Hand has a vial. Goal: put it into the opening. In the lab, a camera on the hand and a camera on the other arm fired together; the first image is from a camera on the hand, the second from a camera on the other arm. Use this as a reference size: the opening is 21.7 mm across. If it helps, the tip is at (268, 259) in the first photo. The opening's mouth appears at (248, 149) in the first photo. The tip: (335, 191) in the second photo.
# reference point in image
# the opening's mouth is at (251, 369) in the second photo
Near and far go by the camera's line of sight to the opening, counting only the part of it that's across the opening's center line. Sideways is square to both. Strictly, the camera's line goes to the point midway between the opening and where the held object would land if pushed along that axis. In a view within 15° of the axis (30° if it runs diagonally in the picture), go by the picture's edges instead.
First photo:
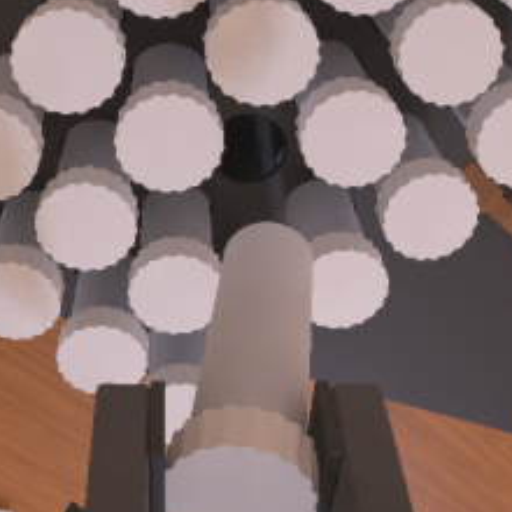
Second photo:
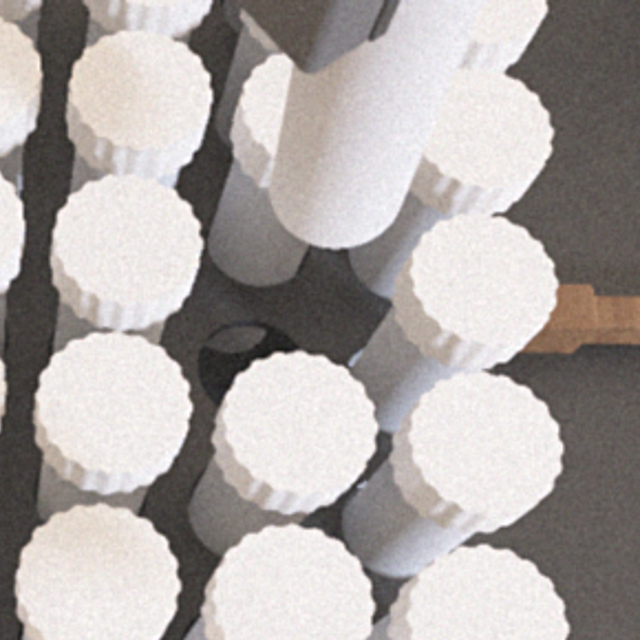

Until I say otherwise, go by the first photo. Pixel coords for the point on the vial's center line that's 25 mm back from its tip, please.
(260, 326)
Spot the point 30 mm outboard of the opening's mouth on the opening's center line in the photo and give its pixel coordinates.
(258, 202)
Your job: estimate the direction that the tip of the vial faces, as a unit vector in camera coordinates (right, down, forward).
[0.16, -0.60, 0.79]
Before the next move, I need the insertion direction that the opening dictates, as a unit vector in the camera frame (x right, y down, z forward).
[0.00, -0.62, 0.78]
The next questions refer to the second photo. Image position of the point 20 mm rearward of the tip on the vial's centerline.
(359, 109)
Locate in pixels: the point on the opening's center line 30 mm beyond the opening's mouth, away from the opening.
(291, 288)
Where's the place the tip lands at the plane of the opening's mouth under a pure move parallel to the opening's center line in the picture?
(249, 366)
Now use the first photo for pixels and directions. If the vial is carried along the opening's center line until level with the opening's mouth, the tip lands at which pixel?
(248, 147)
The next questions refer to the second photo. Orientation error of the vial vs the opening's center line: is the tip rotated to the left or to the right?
Right
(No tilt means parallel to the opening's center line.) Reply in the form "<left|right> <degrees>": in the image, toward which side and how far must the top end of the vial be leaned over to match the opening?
right 5.4
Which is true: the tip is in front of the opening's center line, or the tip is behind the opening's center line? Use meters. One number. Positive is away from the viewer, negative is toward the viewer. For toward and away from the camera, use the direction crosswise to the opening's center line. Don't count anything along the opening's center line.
0.0003
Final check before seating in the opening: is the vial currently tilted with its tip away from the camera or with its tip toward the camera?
It is tilted with its tip 7.5° away from the camera.
